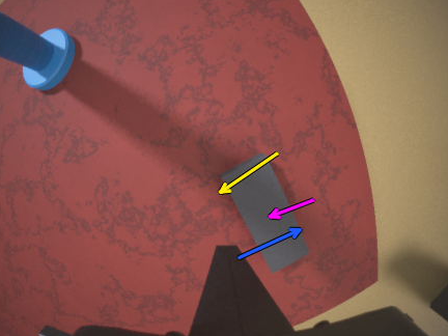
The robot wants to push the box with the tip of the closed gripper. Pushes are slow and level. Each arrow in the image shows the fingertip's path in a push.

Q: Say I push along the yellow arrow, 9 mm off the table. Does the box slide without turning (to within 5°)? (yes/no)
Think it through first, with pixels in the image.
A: The push goes from [277, 153] to [220, 192].
In the image, it goes mostly left.
The center of mass is at [267, 215].
The push's line passes above the center of mass.
Pushing left, above the center of mass, turns it counterclockwise.
Answer: no
